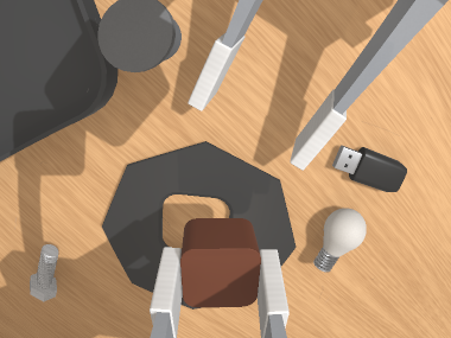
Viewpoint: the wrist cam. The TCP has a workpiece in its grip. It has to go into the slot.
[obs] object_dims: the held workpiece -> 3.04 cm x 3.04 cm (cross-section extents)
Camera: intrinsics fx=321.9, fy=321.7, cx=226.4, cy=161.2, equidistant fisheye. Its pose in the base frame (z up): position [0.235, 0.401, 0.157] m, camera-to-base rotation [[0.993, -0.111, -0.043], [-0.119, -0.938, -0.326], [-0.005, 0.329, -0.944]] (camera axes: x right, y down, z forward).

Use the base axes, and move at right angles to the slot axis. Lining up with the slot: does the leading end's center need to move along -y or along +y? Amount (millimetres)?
-y, 6 mm
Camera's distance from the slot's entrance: 17.7 cm
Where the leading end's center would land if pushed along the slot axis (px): (220, 215)
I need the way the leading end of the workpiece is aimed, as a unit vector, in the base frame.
[-0.06, 0.00, -1.00]
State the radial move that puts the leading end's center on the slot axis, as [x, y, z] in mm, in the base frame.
[-14.8, -6.0, 0.0]
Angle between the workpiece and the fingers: 7°
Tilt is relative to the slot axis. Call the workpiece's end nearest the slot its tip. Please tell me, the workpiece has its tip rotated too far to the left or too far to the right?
Too far to the left.
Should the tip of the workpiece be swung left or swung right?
It should be swung right.
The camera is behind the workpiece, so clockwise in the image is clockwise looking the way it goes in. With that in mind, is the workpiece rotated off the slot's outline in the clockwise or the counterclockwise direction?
It's rotated off in the counterclockwise direction.
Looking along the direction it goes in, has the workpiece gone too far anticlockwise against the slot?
Yes
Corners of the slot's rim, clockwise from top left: (162, 193), (231, 200), (224, 256), (161, 250)
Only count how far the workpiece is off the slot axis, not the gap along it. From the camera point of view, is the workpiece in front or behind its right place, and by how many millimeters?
In front, 9 mm
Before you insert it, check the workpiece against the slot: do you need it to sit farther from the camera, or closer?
Farther
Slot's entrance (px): (194, 227)
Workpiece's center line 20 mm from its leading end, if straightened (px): (217, 275)
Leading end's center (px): (218, 247)
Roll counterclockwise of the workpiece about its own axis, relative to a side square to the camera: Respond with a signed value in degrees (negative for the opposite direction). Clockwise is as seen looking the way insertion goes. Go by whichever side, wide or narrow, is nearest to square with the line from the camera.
-4
